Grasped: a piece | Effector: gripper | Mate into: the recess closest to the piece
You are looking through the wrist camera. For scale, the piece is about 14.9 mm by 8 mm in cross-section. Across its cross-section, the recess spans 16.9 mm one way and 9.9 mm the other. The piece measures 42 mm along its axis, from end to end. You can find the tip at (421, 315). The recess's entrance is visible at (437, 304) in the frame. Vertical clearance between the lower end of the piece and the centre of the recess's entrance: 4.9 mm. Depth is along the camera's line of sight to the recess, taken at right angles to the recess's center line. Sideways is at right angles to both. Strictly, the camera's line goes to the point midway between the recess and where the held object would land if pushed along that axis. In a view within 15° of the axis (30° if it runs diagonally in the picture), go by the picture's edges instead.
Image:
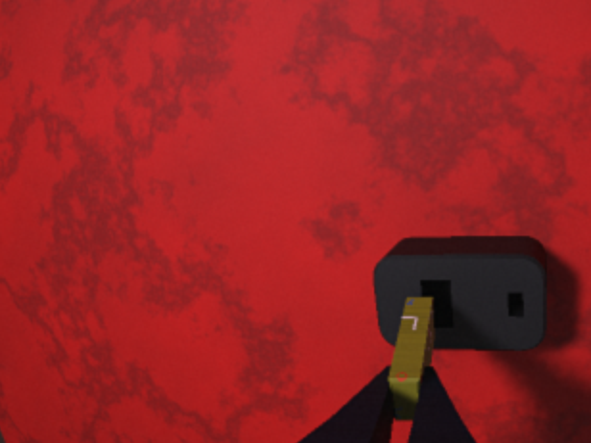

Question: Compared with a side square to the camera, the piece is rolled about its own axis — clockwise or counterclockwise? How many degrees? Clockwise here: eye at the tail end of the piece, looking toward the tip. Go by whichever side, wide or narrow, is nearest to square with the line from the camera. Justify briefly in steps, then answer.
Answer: Across its tip, its midline runs from (411, 315) to (431, 315)
Square to the camera, that would run from (411, 314) to (431, 317)
So it's rolled about 12° counterclockwise
Final answer: 12 deg counterclockwise
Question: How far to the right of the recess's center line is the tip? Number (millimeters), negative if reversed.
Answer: -2.7
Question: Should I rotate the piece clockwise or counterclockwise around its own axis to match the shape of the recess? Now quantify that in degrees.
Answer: 3 deg counterclockwise
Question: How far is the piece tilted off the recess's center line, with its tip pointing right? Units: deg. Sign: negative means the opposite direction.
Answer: -10
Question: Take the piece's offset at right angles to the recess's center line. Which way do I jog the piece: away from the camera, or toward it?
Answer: toward
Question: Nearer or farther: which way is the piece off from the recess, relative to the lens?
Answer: Farther
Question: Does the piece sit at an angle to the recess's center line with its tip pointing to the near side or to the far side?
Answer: Near side
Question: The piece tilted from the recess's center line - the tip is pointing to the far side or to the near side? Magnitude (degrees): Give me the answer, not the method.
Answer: 5 deg to the near side
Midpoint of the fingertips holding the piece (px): (411, 374)
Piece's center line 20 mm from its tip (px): (414, 352)
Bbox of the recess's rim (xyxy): [420, 279, 453, 328]
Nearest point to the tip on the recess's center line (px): (434, 310)
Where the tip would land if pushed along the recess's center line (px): (424, 309)
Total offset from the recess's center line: 4.8 mm
